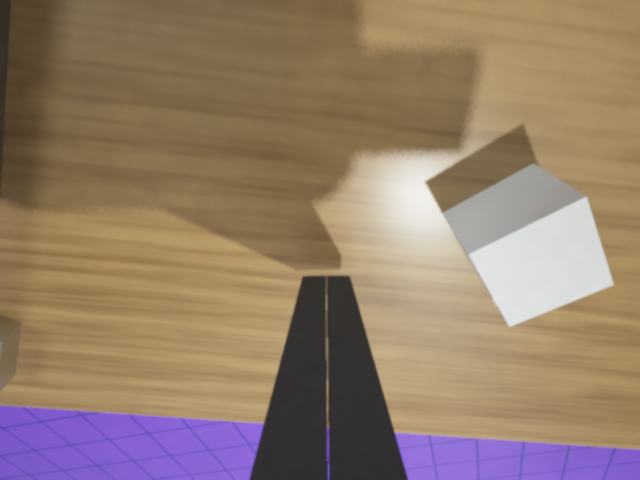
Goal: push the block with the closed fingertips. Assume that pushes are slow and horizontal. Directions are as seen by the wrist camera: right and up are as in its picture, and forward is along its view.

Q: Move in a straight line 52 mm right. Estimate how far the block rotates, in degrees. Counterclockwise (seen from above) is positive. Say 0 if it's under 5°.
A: 35

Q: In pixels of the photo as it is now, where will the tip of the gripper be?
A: [495, 281]

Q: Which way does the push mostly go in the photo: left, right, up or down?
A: right
